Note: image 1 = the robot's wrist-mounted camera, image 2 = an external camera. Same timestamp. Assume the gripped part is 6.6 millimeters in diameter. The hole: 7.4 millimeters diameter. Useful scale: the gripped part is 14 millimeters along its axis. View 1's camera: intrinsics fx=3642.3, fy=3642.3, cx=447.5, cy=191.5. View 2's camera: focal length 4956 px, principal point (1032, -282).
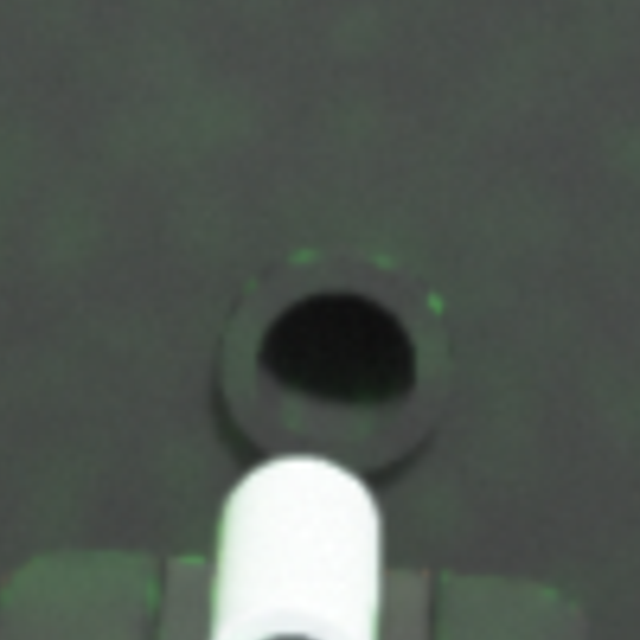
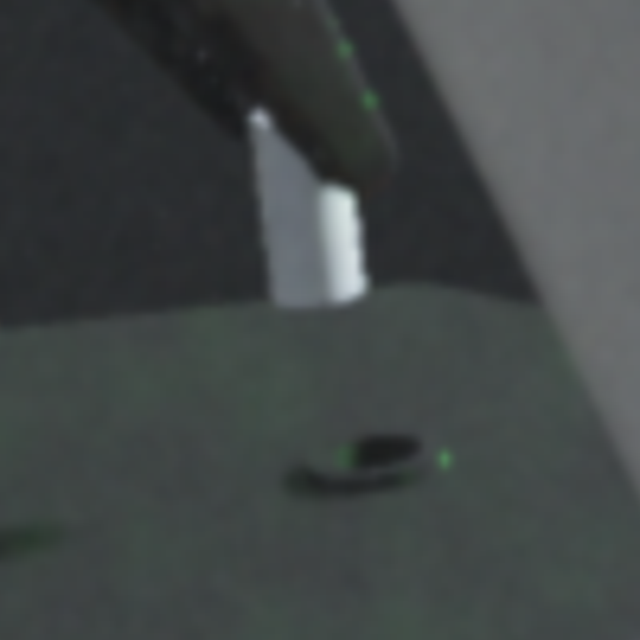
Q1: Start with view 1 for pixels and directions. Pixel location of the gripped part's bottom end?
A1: (299, 533)
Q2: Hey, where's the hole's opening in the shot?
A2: (336, 366)
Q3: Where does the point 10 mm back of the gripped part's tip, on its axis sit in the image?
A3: (293, 635)
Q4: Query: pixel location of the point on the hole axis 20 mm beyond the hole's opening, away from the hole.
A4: (328, 544)
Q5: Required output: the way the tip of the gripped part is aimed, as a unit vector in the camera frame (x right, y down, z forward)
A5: [-0.01, -0.31, 0.95]
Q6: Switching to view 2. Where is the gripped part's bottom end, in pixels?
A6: (317, 292)
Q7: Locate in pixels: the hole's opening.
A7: (375, 451)
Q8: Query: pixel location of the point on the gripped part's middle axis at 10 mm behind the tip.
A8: (301, 165)
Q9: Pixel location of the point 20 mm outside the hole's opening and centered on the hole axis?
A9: (344, 200)
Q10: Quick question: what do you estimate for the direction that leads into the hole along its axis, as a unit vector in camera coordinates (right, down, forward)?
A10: [0.09, 0.97, 0.21]
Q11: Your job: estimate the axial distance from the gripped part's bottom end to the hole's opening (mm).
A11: 13.1 mm
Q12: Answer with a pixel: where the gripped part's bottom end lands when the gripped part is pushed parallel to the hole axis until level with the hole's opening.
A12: (337, 456)
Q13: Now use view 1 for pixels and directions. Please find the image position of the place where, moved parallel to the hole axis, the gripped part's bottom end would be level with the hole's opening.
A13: (307, 417)
